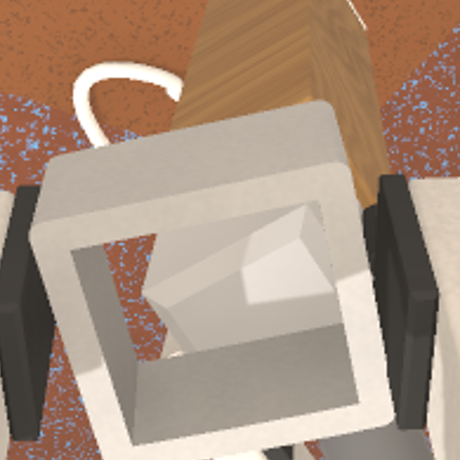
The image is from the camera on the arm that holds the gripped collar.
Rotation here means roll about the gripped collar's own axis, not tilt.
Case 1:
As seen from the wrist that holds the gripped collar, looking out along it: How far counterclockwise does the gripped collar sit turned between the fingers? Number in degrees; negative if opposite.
11
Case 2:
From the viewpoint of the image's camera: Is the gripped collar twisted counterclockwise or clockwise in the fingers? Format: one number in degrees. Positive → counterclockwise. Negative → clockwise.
11
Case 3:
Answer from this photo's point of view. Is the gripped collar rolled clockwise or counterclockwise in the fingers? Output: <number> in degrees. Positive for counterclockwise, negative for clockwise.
11
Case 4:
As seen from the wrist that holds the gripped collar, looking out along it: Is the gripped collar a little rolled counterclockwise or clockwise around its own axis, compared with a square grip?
Counterclockwise
